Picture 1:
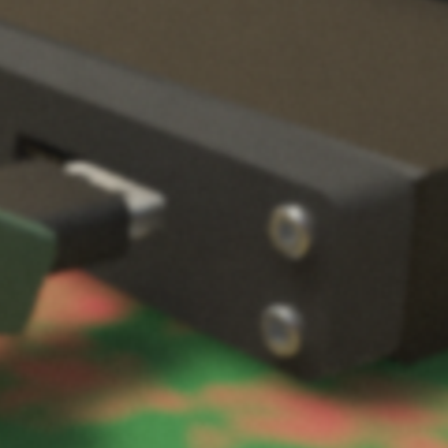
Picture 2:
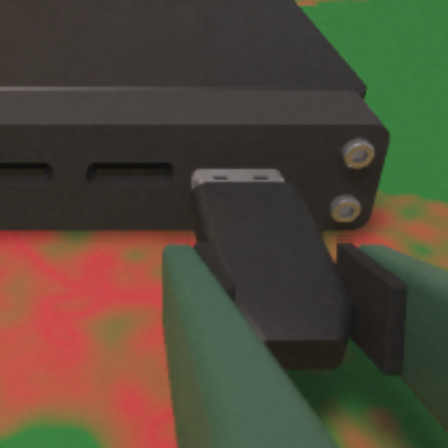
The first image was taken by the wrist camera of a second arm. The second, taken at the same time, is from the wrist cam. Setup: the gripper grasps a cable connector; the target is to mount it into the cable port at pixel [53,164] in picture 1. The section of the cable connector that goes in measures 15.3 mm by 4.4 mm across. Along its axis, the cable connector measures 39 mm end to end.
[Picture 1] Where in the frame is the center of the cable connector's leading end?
(120, 196)

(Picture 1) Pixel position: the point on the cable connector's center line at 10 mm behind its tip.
(57, 212)

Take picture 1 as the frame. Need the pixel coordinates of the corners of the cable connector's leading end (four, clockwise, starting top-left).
(78, 160), (167, 198), (164, 234), (76, 194)

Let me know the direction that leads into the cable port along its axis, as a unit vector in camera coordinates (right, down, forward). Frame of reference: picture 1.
[0.81, -0.13, 0.57]

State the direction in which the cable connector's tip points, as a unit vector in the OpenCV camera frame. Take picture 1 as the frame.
[0.81, -0.13, 0.57]

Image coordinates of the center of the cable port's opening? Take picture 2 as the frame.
(130, 174)

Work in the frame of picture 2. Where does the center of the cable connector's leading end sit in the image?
(235, 179)

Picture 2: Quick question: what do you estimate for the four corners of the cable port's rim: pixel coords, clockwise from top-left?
(86, 162), (174, 162), (172, 185), (86, 185)

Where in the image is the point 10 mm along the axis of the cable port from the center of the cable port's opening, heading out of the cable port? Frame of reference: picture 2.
(134, 207)

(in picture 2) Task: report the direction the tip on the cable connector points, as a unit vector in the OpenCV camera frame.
[0.00, -0.48, 0.88]

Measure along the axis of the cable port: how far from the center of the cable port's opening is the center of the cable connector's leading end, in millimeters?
5.4 mm

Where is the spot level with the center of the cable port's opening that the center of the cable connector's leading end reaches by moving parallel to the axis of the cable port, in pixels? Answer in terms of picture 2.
(229, 162)

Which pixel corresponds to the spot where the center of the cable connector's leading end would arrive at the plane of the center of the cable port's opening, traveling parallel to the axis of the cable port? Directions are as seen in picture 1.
(152, 188)

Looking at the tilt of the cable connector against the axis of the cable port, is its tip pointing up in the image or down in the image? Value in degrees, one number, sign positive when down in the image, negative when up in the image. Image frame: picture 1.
0

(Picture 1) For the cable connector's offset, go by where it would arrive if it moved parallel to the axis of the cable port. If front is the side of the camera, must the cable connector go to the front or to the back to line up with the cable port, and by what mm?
To the back, 17.0 mm.

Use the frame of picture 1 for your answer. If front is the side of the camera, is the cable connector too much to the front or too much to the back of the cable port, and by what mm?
Too much to the front, 17.0 mm.

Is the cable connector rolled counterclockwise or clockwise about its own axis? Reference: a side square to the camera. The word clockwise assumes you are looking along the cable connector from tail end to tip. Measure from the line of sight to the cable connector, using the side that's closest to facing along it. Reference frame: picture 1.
Clockwise

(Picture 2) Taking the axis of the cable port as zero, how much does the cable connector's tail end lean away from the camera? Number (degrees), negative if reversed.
0

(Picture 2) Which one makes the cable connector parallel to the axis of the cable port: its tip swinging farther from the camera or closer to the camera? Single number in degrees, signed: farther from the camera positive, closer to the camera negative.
0
